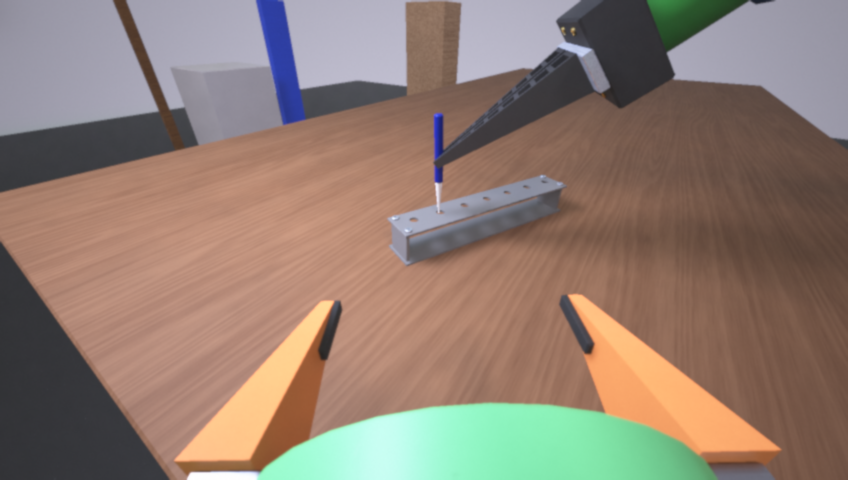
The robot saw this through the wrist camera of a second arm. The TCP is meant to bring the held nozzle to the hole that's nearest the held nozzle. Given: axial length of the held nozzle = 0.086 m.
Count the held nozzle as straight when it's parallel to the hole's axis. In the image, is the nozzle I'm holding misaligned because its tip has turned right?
Yes
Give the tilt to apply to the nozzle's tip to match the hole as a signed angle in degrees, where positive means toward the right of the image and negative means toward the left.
-2°
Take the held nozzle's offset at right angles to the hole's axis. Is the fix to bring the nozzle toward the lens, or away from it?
Away from the lens, 3.3 mm.
